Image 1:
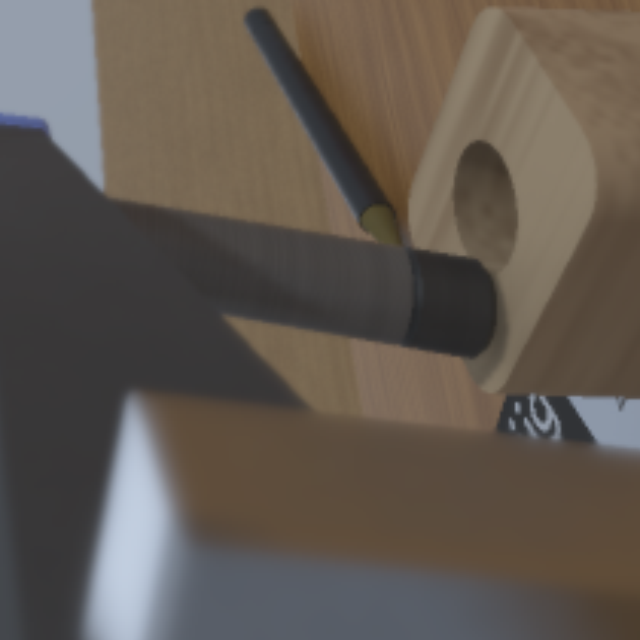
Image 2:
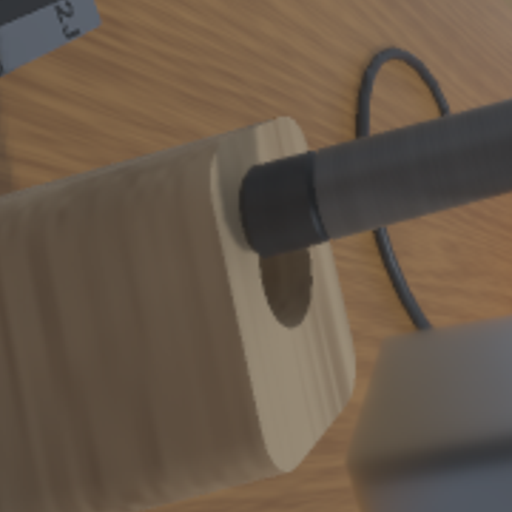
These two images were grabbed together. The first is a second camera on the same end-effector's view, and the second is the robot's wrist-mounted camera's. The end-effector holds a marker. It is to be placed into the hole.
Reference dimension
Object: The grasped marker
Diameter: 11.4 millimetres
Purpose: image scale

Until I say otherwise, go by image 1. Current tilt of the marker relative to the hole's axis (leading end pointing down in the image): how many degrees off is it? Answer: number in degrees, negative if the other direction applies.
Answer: 7.6

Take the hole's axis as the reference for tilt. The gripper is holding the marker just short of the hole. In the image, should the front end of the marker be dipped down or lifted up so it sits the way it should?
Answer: up

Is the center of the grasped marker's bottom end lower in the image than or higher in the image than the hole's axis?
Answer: lower

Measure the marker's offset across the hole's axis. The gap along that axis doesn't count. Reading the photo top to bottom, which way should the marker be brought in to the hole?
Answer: Toward the top

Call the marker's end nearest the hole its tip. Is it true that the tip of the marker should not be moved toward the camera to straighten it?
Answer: Yes

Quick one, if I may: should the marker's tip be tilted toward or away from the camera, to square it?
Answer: Away

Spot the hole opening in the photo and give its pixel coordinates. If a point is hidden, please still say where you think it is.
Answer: x=483, y=206

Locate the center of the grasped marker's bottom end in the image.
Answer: x=480, y=309

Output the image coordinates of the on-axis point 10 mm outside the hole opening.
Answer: x=399, y=203

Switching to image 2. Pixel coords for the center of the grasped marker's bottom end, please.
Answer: x=252, y=213

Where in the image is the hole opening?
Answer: x=286, y=265

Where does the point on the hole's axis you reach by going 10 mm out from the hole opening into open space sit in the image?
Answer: x=357, y=246

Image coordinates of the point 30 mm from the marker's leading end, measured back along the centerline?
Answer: x=483, y=152

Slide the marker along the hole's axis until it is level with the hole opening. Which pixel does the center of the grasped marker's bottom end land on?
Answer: x=245, y=215

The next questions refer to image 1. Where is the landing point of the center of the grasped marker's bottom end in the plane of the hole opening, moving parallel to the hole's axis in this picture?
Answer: x=487, y=309

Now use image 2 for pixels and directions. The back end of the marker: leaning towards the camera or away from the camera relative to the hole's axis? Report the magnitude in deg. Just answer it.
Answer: away, 8.7°

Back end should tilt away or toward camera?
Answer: toward
